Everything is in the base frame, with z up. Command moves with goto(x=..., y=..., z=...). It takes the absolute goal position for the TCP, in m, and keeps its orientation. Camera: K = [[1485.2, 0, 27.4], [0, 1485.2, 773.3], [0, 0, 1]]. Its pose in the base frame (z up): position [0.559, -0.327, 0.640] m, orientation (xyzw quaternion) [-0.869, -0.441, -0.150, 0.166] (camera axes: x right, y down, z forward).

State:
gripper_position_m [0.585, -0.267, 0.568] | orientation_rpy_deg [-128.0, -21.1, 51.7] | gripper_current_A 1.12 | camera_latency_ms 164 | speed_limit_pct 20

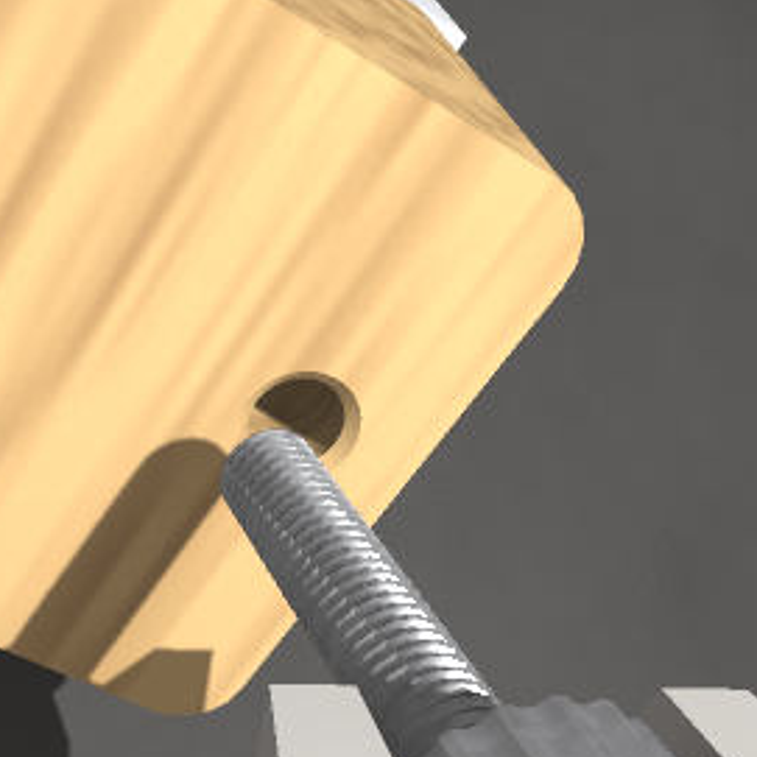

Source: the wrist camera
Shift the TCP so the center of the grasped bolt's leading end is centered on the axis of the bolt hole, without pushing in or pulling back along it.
goto(x=0.588, y=-0.264, z=0.569)
